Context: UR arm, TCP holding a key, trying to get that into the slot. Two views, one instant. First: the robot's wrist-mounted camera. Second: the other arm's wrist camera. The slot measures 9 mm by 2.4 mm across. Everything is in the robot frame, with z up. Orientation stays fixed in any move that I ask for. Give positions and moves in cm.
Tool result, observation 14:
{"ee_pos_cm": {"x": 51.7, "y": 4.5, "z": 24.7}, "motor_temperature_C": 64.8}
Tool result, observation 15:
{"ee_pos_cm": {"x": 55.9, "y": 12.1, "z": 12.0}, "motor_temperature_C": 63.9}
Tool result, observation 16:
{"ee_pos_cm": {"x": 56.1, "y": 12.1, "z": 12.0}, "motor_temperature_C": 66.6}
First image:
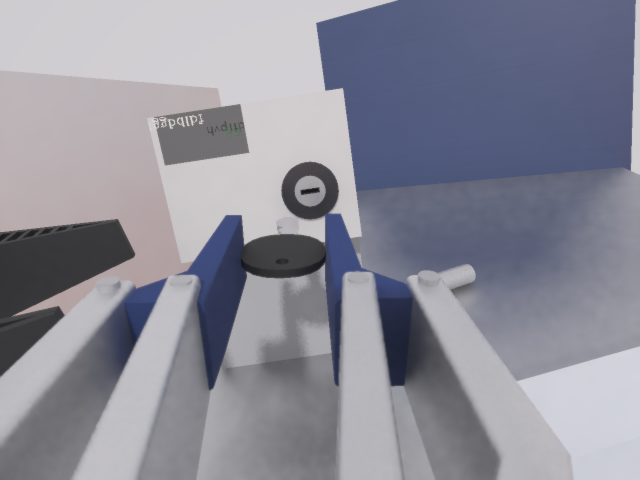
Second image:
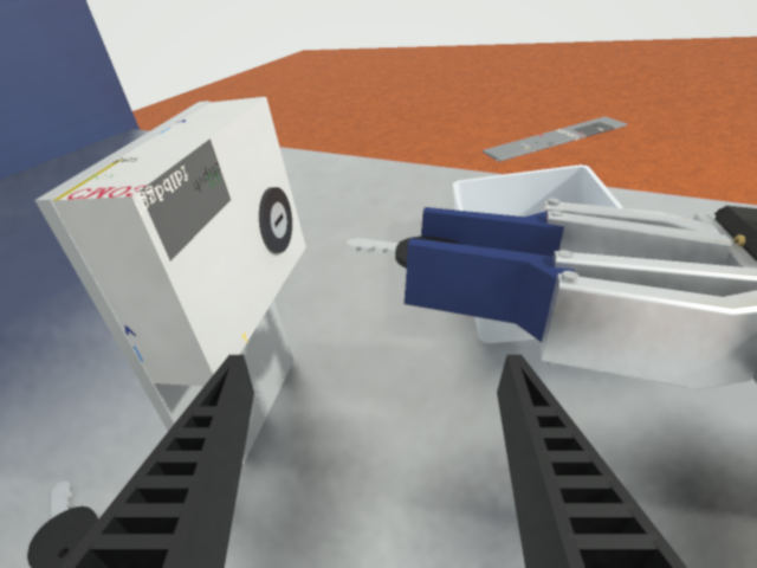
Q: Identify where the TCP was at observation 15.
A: {"x": 55.9, "y": 12.1, "z": 12.0}
